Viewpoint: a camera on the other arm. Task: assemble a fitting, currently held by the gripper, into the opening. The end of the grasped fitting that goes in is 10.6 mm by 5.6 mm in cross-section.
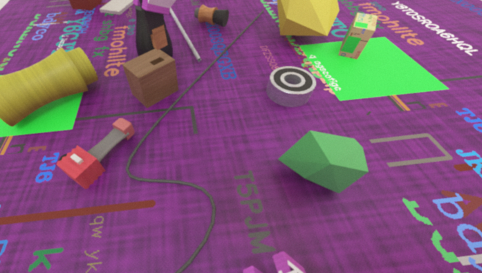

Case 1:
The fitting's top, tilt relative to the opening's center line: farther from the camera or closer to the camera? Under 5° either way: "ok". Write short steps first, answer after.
If it were straight, the fitting would be seen about 61° from end-on
It's seen about 59° from end-on
Its top leans 61 - 59 = 2° closer to the camera, so its tip points farther from the camera
So: ok
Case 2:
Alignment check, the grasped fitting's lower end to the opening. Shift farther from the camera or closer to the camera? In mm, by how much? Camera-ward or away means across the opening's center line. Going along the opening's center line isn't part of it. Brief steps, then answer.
Tip at (160, 46), opening at (157, 61)
Gap along the axis ≈ 14.9 mm
Pushed straight in, it lands at (163, 62)
Its miss has a component of 2.0 px closer to the camera
Scale that way ≈ 0.64 px/mm
Offset = 2.0 / 0.64 = 3.1 mm
So: 3.1 mm farther
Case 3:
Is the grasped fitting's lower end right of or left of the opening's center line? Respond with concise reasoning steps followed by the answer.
Tip at (160, 46), opening at (157, 61)
Gap along the axis ≈ 14.9 mm
Pushed straight in, it lands at (163, 62)
Its miss has a component of 5.9 px right
Scale that way ≈ 1.12 px/mm
Offset = 5.9 / 1.12 = 5.3 mm
So: right
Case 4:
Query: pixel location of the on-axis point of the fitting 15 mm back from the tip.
(156, 28)
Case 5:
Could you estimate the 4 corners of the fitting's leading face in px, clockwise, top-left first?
(154, 47), (164, 42), (167, 45), (157, 50)
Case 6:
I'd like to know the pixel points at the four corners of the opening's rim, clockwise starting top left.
(149, 62), (160, 56), (164, 59), (153, 65)
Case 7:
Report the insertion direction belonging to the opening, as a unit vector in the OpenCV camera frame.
[0.05, 0.60, 0.80]
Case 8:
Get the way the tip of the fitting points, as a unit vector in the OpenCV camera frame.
[0.10, 0.56, 0.82]
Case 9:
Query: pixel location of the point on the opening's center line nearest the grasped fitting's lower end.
(154, 45)
